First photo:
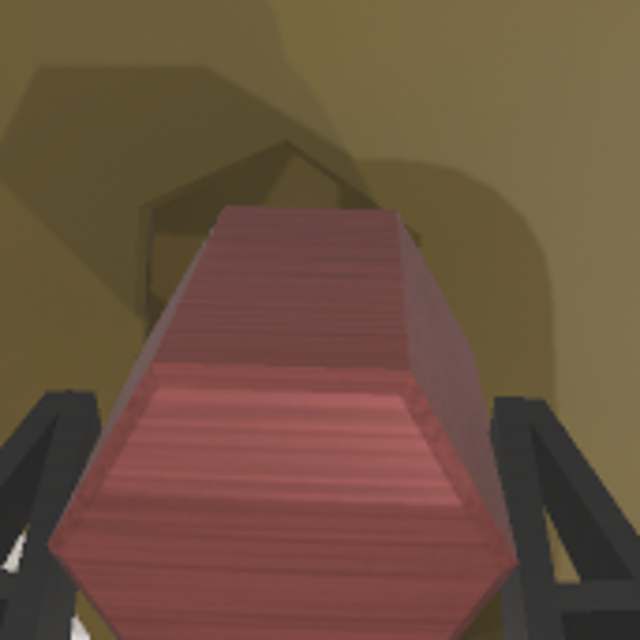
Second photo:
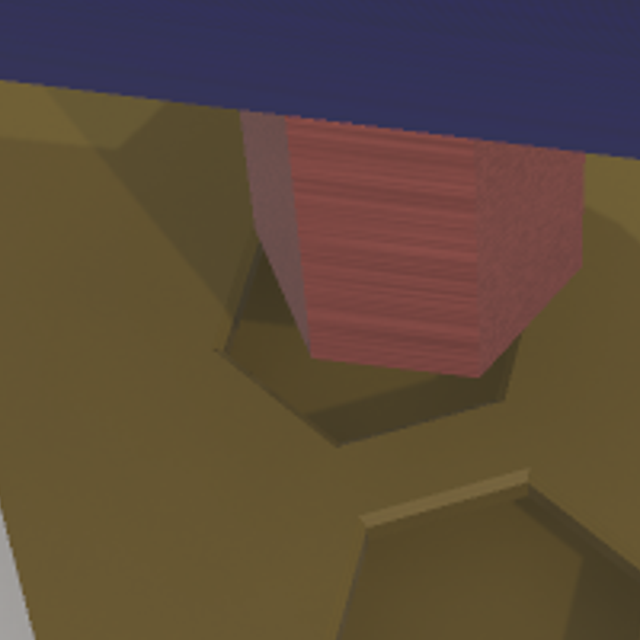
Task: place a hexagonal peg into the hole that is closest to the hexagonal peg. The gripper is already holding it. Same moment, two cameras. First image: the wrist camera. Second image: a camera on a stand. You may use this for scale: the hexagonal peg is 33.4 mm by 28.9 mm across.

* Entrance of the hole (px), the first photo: (272, 297)
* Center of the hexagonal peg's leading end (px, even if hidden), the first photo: (309, 341)
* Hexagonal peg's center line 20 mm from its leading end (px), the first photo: (297, 426)
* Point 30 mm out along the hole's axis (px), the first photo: (238, 408)
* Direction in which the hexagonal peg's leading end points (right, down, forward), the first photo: [0.03, -0.38, 0.92]
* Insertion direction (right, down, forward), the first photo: [0.05, -0.38, 0.93]
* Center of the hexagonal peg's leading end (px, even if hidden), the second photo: (418, 254)
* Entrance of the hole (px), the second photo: (378, 303)
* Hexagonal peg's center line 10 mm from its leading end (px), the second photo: (415, 198)
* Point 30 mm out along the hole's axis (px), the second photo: (360, 131)
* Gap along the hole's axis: 11.1 mm
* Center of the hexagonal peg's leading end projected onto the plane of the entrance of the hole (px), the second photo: (423, 314)
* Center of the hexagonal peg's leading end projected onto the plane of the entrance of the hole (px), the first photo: (316, 306)
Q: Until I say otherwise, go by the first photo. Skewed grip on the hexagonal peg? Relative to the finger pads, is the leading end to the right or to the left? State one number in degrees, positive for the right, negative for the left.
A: 1.4
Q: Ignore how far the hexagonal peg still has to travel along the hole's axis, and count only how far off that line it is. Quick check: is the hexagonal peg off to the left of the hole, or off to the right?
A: It's off to the right.
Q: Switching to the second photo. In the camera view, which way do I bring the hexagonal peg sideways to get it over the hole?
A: To the left
